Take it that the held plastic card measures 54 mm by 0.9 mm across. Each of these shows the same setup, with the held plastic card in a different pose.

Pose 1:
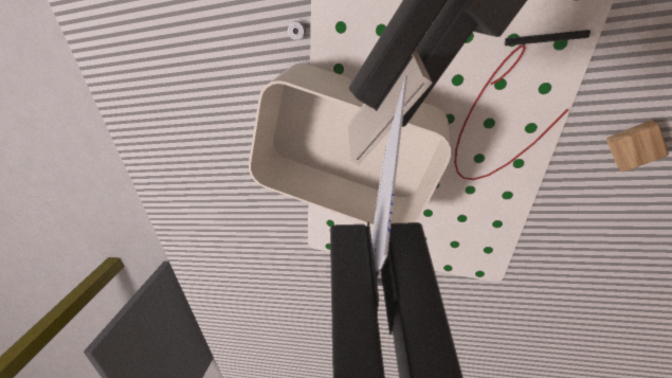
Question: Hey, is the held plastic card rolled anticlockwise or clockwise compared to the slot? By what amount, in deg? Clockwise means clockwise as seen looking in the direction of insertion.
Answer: 29° anticlockwise
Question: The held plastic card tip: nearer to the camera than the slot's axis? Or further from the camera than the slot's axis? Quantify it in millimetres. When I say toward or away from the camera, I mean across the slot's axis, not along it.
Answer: 7.5 mm nearer
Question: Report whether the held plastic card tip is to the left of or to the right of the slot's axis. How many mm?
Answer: 3.3 mm right
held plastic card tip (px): [394, 120]
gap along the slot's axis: 9.5 mm

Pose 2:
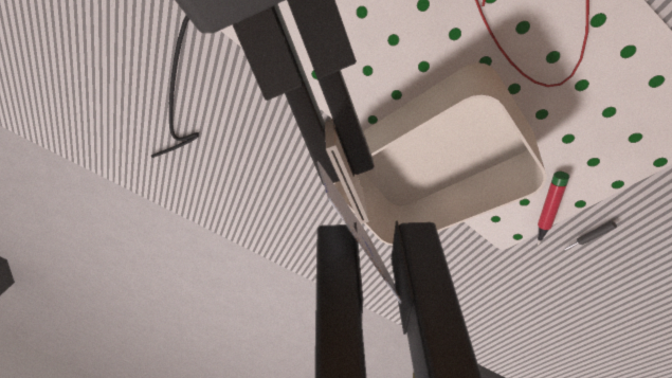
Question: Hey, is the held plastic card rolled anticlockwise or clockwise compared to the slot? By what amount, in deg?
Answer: 11° anticlockwise
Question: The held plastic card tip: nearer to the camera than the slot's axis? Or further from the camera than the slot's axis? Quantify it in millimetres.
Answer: 2.5 mm nearer
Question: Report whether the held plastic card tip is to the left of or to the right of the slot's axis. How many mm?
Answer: 3.6 mm left
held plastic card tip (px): [344, 200]
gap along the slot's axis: 16.5 mm

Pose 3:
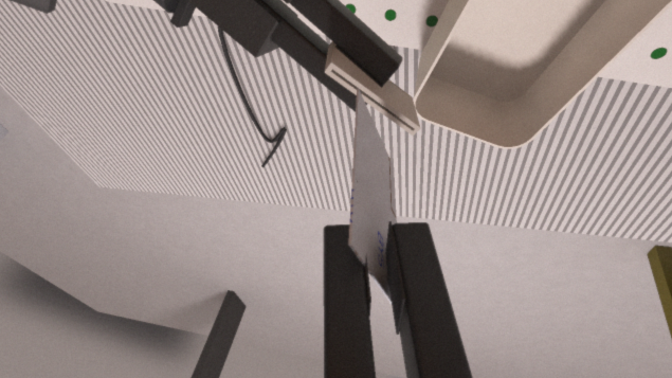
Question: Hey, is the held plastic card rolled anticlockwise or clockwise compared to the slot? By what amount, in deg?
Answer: 30° clockwise
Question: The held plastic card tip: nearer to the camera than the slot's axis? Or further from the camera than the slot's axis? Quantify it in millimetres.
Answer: 11.0 mm further
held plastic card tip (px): [377, 131]
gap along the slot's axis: 11.3 mm

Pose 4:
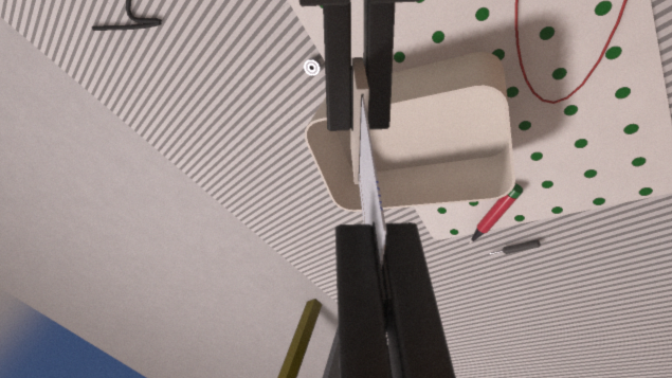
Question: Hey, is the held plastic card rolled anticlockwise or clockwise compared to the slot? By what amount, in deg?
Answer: 0°
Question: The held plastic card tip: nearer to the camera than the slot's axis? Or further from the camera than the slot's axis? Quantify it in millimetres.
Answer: 0.0 mm
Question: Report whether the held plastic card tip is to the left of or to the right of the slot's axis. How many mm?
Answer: 0.0 mm
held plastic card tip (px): [361, 144]
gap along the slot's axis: 2.3 mm
